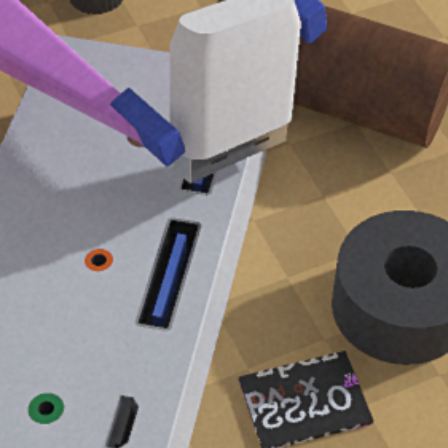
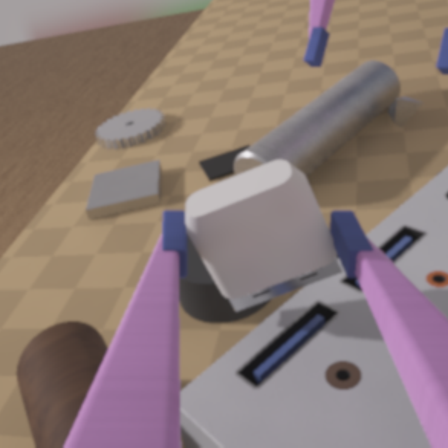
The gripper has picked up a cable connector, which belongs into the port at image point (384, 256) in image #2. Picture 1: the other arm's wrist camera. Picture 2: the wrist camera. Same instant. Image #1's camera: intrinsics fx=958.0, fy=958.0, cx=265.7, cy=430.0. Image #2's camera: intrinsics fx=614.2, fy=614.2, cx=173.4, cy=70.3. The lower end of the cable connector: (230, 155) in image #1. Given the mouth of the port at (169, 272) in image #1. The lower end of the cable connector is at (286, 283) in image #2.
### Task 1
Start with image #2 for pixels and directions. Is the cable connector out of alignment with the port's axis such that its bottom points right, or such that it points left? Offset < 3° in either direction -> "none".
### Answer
right
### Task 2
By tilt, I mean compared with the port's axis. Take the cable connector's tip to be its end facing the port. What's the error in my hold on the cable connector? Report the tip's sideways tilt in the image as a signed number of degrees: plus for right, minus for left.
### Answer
9°
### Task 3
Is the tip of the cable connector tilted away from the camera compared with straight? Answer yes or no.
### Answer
yes
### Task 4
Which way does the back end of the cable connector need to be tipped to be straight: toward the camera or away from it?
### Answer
The back end needs to be tipped away from the camera.
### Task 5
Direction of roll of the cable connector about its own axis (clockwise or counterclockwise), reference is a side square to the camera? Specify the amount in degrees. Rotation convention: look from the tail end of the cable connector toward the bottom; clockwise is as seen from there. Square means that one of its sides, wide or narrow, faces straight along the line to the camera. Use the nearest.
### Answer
clockwise, 9°
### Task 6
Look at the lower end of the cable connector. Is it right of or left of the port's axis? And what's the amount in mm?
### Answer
left, 32 mm
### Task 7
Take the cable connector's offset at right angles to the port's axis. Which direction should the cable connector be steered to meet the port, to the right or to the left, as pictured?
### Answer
It should be steered to the right.
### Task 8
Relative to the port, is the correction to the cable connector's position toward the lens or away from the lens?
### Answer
Away from the lens
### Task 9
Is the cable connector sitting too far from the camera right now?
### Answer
No
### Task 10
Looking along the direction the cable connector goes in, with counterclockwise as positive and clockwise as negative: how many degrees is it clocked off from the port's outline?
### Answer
-37°
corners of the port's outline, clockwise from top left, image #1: (170, 219), (199, 224), (168, 328), (137, 323)
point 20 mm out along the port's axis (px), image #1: (164, 221)
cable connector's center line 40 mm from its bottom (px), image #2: (238, 189)
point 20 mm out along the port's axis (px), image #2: (375, 205)
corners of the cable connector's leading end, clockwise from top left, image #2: (232, 293), (336, 255), (343, 272), (235, 312)
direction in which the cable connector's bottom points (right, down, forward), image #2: [0.42, 0.81, 0.41]
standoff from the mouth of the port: 9 mm
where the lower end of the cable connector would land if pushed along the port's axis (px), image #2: (291, 307)
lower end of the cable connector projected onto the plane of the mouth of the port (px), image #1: (231, 179)
